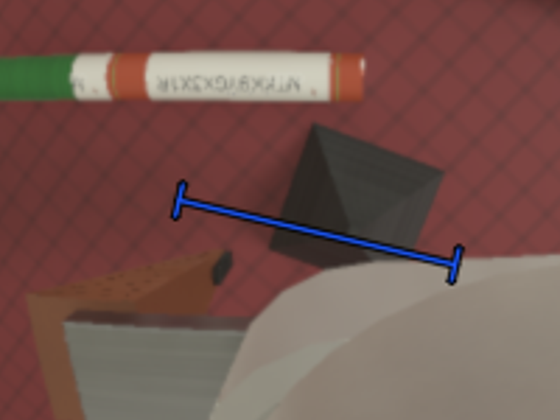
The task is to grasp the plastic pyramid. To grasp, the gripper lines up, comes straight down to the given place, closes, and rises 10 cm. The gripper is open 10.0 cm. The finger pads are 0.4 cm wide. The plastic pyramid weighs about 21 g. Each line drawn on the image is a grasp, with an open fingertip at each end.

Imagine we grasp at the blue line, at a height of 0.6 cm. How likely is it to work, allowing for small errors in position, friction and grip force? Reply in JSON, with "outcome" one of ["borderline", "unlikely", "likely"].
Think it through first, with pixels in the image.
Open fingertips: (179, 200) and (455, 264)
Way in: clear.
The fingers overlap it by 1.4 cm from their tips.
They meet a corner or a slope.
That's too steep for friction to hold.
Answer: {"outcome": "unlikely"}
